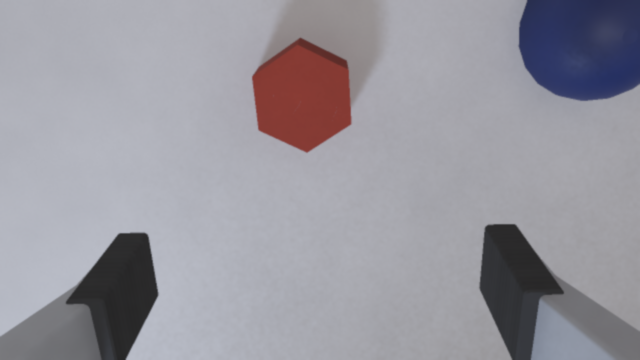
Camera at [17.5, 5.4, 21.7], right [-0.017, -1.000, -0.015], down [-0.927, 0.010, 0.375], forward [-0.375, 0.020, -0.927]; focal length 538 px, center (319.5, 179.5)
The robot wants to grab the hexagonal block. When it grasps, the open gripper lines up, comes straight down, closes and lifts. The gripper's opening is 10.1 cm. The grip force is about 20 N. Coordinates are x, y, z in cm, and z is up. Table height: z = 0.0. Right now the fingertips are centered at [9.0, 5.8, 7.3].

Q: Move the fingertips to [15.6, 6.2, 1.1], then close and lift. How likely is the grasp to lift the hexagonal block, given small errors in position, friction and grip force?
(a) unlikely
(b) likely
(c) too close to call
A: a

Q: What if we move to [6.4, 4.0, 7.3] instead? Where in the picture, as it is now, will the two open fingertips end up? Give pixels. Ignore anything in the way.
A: [220, 332] and [531, 327]

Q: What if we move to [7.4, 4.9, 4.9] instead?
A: [206, 269] and [487, 263]

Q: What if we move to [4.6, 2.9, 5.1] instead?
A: [264, 333] and [534, 328]

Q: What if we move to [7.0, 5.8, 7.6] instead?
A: [159, 324] and [478, 318]

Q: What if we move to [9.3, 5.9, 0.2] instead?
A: [200, 173] and [437, 167]

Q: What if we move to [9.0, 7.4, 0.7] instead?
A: [163, 184] and [402, 178]

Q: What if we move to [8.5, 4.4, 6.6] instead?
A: [204, 266] and [518, 259]

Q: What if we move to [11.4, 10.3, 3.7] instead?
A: [52, 154] and [334, 147]
